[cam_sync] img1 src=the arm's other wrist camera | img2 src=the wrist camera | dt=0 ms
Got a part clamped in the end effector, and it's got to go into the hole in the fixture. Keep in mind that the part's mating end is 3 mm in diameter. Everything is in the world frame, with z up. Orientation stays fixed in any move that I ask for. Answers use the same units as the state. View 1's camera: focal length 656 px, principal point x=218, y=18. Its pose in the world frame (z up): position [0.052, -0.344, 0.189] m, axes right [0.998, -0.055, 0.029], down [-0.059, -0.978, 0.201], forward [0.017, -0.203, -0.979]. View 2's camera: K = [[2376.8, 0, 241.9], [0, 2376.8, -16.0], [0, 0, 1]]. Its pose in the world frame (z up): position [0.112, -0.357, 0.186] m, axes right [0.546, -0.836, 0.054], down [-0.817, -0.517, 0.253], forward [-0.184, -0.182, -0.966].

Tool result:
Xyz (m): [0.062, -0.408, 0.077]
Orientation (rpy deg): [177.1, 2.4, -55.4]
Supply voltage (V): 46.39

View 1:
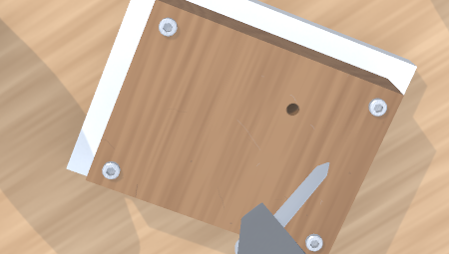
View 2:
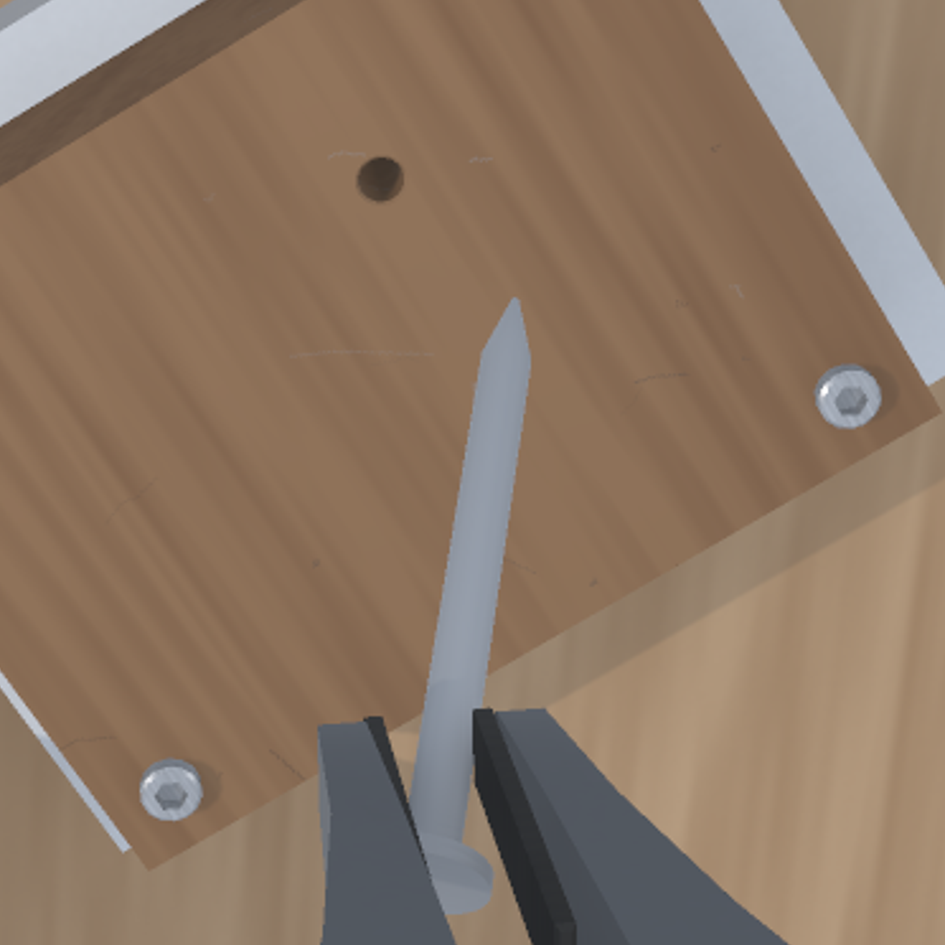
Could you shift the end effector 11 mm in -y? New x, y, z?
[0.062, -0.419, 0.077]

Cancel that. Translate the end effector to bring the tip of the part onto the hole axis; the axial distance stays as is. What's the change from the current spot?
[-0.004, 0.003, 0.000]
